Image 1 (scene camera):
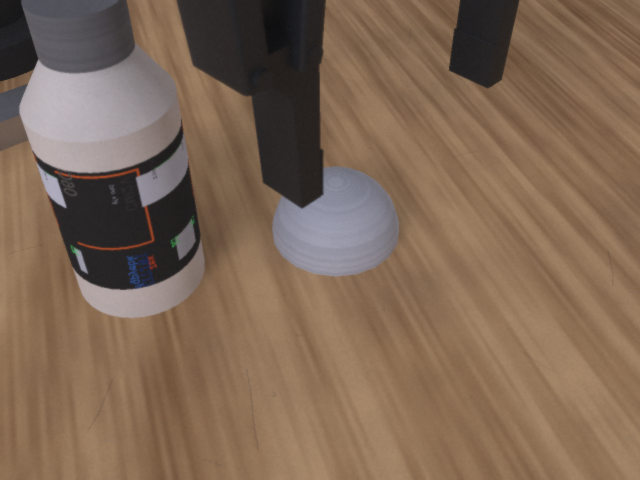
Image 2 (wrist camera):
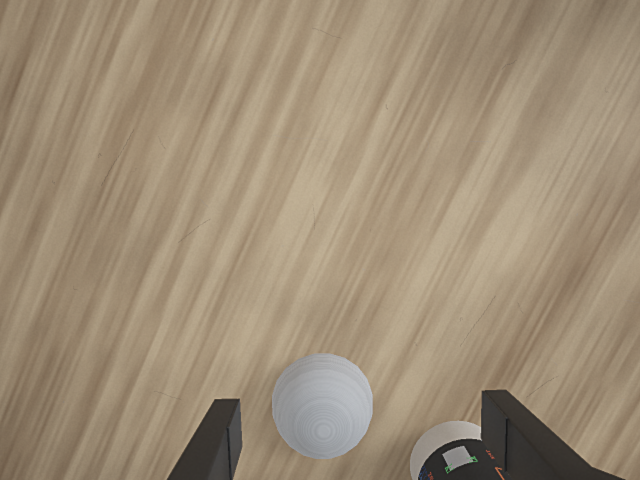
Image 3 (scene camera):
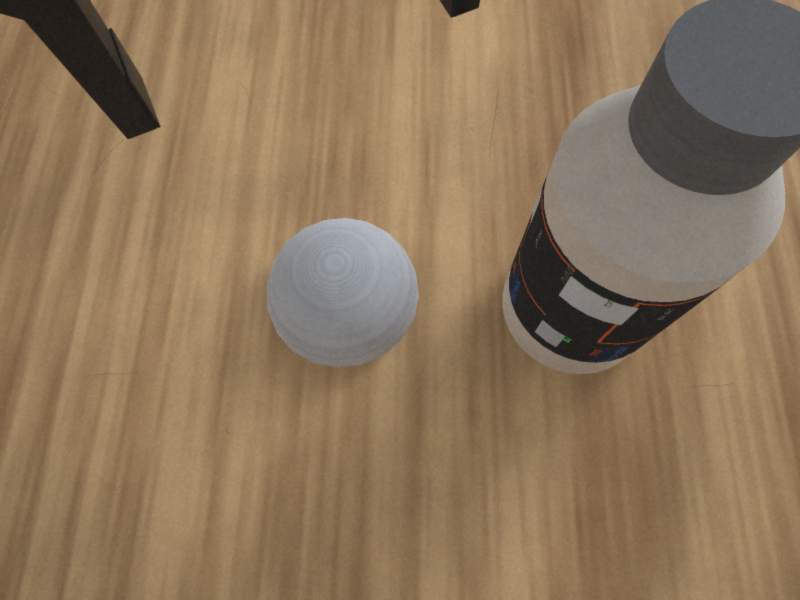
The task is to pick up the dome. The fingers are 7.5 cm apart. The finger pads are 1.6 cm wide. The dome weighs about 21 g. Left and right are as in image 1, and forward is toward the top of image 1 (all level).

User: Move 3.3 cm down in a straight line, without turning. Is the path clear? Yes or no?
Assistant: Yes
